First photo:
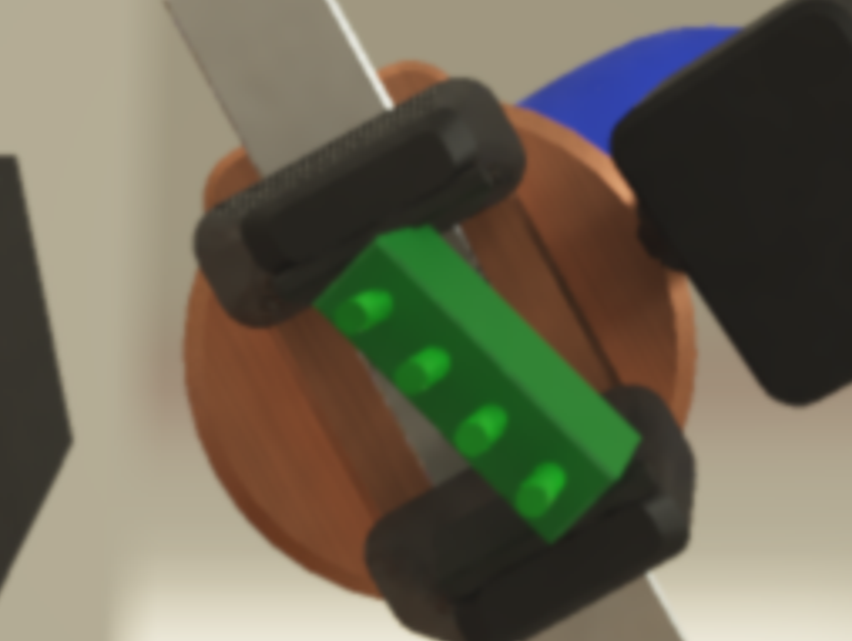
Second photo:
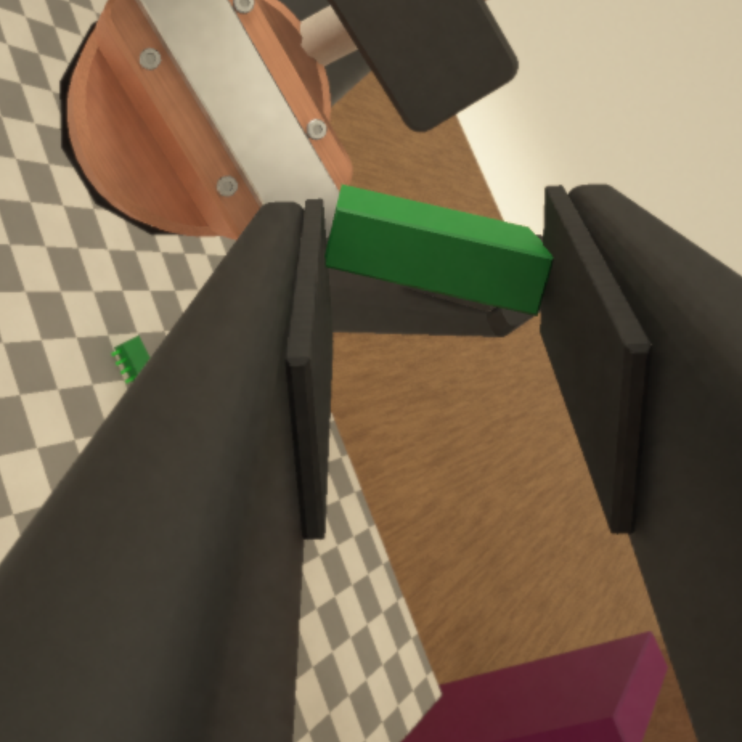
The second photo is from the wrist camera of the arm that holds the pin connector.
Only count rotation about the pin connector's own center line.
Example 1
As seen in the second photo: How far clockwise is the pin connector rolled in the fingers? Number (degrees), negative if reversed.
16.2
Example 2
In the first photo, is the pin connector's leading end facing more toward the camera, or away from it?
Toward
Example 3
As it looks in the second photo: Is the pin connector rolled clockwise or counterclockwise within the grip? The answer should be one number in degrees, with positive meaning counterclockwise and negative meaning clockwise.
-16.2
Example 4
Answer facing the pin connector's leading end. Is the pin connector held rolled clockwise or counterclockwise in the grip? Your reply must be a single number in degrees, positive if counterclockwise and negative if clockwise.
16.2
